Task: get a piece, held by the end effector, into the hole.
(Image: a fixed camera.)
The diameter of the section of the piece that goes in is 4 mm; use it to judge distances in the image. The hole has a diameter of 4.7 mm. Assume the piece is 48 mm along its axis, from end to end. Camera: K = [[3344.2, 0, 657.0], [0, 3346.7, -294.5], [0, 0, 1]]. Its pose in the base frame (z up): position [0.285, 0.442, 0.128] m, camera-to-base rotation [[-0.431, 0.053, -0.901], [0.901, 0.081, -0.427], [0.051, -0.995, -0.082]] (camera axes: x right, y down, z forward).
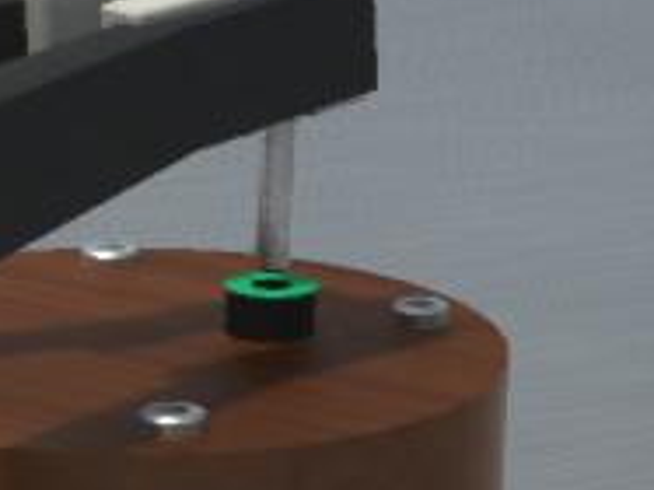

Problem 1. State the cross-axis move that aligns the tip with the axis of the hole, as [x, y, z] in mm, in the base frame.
[0.0, 0.1, 0.0]

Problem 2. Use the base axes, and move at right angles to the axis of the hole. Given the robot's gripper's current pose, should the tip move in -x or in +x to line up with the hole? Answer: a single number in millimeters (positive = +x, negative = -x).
0.0

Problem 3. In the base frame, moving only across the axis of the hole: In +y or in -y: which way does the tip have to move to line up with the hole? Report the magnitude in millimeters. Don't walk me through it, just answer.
+y, 0.1 mm

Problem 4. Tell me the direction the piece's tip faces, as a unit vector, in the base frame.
[0.00, 0.00, -1.00]

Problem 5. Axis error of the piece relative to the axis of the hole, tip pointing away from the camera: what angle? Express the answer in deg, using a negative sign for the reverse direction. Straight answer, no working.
0

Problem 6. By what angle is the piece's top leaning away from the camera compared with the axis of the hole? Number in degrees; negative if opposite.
0

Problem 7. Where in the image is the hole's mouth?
(271,284)

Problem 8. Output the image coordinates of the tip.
(271,270)

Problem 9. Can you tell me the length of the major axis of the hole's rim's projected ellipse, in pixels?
43 px

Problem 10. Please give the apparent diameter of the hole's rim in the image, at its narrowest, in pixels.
11 px

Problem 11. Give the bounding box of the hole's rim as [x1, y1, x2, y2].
[250, 279, 292, 290]

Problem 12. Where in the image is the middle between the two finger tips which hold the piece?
(299,12)

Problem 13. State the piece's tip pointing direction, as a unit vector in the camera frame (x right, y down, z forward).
[-0.05, 1.00, 0.08]

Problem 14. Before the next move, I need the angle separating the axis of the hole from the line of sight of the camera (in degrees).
75 deg

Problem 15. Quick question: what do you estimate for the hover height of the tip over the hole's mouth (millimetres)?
1.6 mm

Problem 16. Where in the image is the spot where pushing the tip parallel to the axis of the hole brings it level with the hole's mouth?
(271,284)
